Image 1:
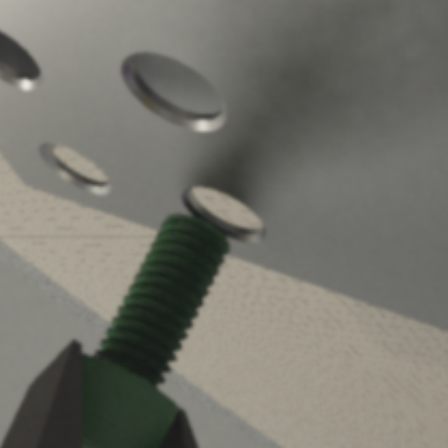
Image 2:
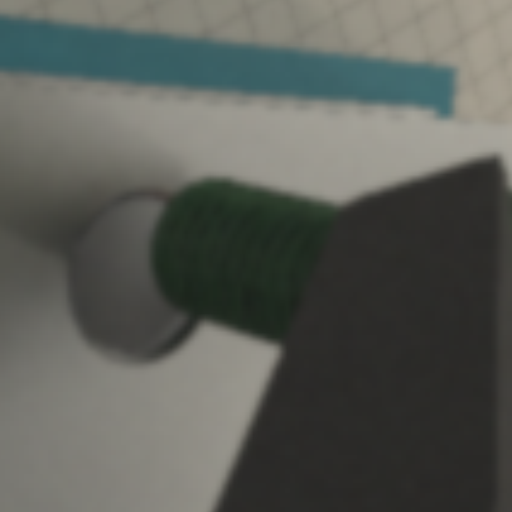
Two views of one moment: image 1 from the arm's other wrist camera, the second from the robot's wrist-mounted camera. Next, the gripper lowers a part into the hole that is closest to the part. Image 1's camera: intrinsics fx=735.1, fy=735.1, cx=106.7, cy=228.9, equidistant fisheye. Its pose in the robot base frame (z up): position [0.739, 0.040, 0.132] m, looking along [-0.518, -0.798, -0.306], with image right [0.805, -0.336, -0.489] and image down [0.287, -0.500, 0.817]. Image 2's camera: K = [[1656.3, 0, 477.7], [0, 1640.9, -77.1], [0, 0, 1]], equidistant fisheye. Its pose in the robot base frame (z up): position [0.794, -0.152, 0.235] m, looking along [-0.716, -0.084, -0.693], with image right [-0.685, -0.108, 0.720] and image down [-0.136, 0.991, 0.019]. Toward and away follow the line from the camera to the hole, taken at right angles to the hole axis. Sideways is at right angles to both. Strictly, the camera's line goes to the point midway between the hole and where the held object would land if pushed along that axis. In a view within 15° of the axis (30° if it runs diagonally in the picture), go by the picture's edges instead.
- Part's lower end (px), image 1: (198, 232)
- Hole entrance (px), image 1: (223, 215)
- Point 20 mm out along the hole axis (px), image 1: (188, 280)
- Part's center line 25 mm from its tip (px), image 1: (157, 314)
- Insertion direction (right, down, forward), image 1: [0.49, -0.82, 0.31]
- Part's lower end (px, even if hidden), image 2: (207, 247)
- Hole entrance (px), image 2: (144, 278)
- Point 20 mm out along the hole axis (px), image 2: (236, 307)
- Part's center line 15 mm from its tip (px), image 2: (275, 266)
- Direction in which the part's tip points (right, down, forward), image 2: [-0.69, -0.01, 0.72]
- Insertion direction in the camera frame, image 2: [-0.72, -0.02, 0.69]
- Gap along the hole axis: 5 mm
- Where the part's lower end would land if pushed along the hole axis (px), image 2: (187, 241)
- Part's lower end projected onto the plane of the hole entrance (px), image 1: (205, 218)
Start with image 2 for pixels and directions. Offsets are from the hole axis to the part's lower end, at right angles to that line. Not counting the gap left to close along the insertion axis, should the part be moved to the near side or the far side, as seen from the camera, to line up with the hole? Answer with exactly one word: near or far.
near
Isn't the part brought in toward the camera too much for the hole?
No
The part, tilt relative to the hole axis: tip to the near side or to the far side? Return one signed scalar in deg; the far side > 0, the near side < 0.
2.1
